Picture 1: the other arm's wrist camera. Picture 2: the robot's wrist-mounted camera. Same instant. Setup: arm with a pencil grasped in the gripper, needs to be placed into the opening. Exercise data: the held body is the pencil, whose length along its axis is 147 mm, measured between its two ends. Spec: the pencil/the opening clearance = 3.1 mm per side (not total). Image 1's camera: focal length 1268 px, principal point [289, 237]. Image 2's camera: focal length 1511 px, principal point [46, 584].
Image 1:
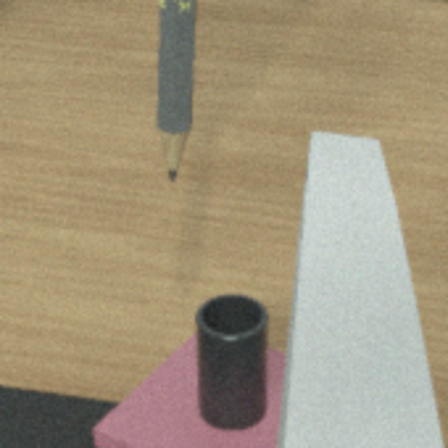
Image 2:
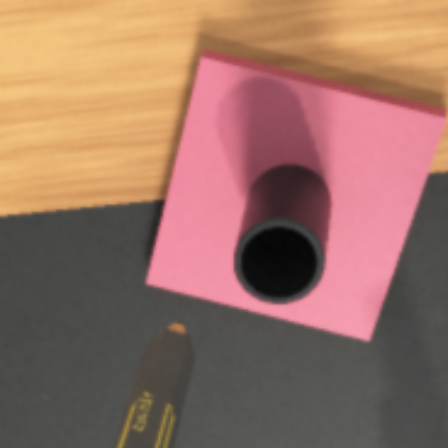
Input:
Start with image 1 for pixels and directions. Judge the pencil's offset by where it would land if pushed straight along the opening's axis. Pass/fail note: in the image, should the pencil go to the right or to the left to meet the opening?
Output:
To the right
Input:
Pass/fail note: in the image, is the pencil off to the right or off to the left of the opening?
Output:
Off to the left
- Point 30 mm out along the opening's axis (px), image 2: [267, 329]
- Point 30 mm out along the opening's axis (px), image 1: [230, 213]
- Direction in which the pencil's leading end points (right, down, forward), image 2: [0.17, -0.48, 0.86]
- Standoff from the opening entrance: 34 mm
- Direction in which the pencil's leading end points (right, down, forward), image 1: [-0.07, 0.86, 0.50]
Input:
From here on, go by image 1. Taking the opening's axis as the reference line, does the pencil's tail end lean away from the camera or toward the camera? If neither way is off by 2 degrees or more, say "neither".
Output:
Away
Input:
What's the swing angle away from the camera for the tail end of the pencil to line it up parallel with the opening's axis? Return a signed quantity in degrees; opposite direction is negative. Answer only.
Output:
-5.1
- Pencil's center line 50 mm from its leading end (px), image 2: [146, 434]
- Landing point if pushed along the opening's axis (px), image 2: [200, 248]
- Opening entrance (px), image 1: [231, 315]
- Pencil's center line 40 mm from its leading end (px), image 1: [177, 19]
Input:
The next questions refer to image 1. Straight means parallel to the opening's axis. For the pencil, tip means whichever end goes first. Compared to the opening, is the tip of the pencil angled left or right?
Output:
Left.
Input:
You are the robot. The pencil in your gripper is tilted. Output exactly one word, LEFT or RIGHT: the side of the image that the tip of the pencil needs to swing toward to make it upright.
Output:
RIGHT
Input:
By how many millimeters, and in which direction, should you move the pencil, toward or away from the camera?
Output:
8 mm toward the camera
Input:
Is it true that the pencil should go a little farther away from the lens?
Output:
No
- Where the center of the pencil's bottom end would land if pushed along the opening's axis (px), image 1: [177, 296]
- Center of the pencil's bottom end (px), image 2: [179, 323]
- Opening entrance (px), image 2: [278, 262]
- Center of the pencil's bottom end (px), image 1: [172, 181]
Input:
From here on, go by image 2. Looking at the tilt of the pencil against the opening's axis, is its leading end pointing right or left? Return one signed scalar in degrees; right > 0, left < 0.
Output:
-0.2
